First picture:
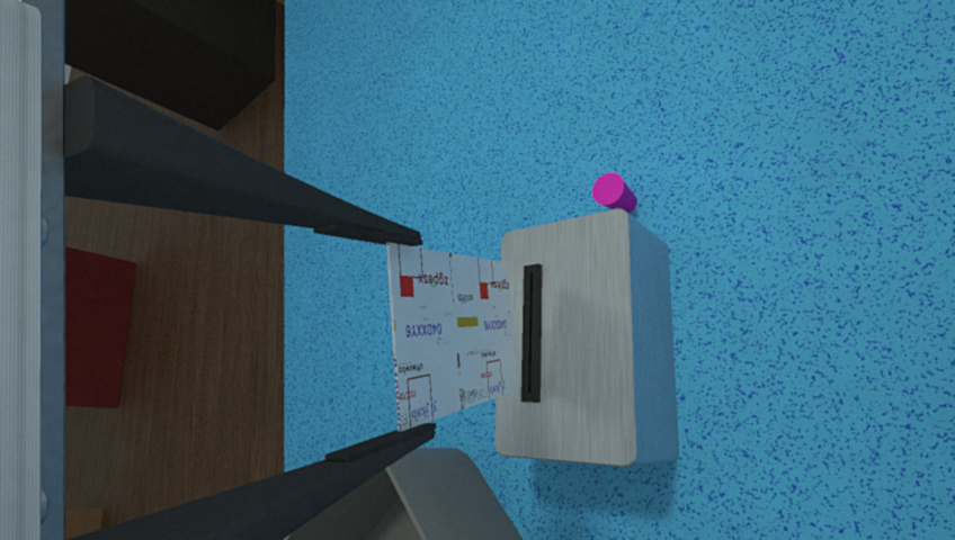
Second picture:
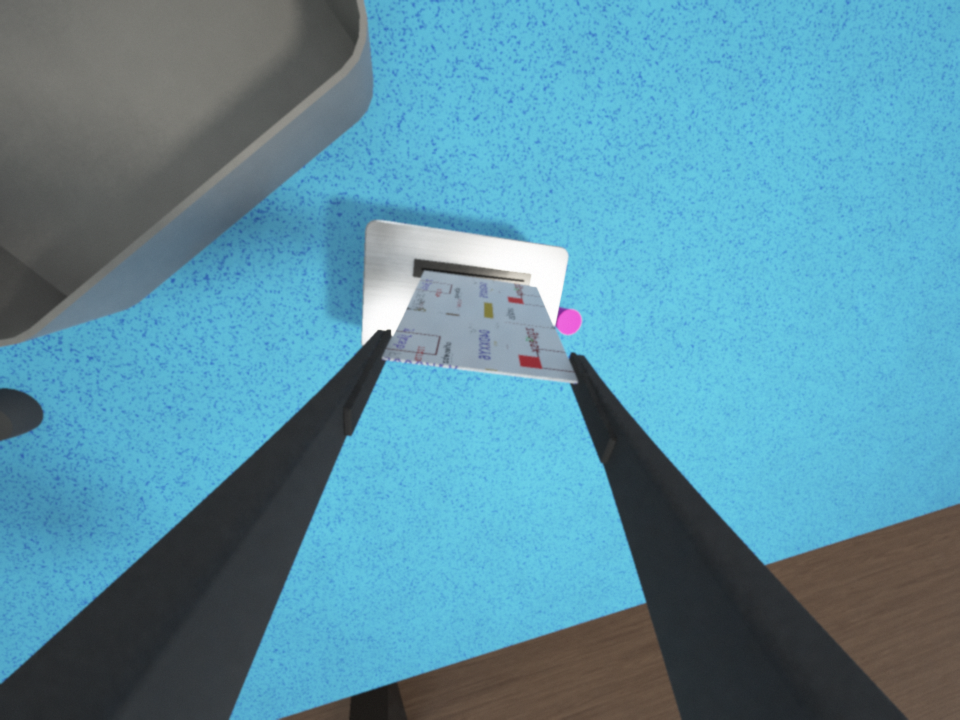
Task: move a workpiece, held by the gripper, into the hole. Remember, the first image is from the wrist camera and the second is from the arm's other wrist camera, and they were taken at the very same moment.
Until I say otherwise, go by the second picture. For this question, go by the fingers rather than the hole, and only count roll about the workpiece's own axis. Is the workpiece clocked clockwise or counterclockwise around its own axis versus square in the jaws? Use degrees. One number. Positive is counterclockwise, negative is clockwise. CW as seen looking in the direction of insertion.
0

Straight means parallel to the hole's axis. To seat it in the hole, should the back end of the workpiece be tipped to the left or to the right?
right

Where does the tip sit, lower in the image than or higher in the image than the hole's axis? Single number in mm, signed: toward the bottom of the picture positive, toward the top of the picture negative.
0

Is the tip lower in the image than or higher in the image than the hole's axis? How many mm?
0 mm

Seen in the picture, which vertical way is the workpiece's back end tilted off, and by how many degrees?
Down, 9°

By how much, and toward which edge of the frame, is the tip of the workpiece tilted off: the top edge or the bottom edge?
9° toward the top edge
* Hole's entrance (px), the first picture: (530, 331)
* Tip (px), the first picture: (511, 325)
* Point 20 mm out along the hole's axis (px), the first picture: (504, 323)
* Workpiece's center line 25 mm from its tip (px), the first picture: (486, 327)
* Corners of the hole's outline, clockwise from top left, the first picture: (530, 274), (532, 274), (530, 390), (528, 390)
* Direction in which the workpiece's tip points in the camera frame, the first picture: [0.45, 0.06, 0.89]
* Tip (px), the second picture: (481, 279)
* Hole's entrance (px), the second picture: (474, 275)
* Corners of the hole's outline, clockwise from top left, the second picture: (423, 267), (522, 279), (522, 282), (423, 270)
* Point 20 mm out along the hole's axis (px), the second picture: (483, 280)
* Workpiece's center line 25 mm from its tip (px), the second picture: (481, 296)
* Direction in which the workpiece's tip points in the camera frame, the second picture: [0.00, -0.49, 0.87]
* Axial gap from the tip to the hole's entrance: 15 mm
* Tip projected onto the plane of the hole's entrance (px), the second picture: (474, 275)
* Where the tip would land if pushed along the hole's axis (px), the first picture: (530, 331)

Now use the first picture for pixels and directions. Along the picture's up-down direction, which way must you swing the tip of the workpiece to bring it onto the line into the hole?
Downward
